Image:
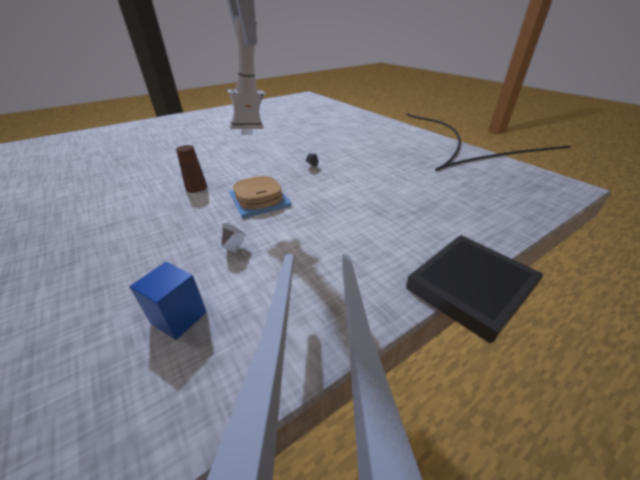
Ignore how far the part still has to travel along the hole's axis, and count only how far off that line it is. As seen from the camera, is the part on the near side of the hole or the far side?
near
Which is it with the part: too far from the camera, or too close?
Too close to the camera, 4.8 mm.
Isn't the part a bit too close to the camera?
Yes
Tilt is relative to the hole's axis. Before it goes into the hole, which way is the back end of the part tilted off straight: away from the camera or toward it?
The back end is tilted 8° toward the camera.
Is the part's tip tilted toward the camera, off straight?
No.
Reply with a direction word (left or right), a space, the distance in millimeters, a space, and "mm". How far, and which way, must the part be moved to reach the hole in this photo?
right 3.6 mm
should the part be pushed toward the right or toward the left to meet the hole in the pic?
toward the right
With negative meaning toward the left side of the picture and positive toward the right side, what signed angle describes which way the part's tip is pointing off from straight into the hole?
-10°
